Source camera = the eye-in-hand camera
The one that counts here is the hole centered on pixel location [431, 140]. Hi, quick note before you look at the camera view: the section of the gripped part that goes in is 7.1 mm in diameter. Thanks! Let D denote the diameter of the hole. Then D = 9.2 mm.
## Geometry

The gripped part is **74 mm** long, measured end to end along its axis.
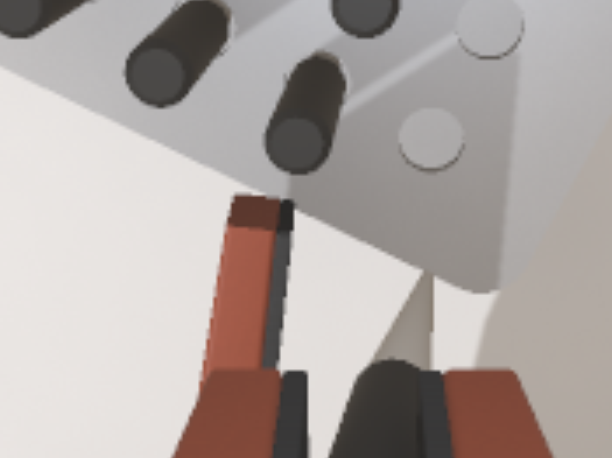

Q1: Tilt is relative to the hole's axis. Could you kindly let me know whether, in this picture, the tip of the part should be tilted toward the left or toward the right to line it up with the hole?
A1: The tip should be tilted toward the left.

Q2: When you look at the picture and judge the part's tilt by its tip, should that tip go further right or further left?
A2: The tip should go further left.

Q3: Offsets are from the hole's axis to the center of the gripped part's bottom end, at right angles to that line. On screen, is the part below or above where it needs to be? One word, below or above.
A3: below

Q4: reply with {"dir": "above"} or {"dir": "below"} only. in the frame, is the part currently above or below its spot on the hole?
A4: {"dir": "below"}

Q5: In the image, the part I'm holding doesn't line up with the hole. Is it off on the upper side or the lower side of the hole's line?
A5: lower
